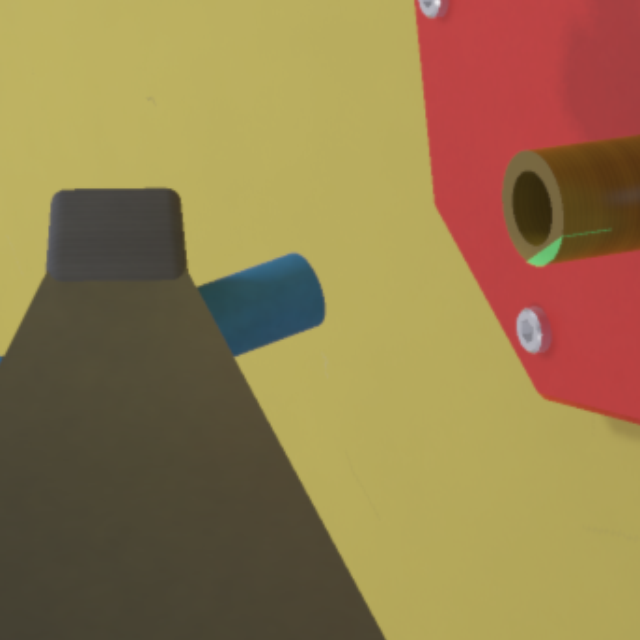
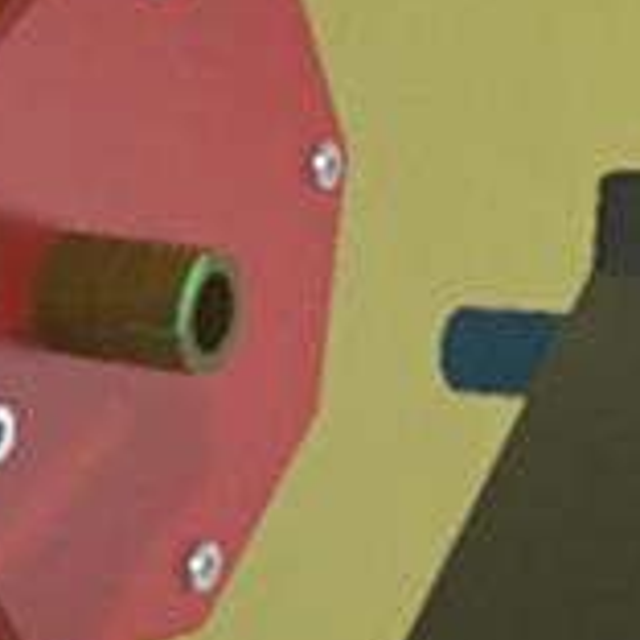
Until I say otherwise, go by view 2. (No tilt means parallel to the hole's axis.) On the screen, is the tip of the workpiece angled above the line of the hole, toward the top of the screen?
No

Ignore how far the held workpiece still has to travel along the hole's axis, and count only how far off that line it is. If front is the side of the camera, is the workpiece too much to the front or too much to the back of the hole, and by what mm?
Too much to the front, 4.6 mm.

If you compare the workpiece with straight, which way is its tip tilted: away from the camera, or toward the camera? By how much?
Away from the camera, 10 degrees
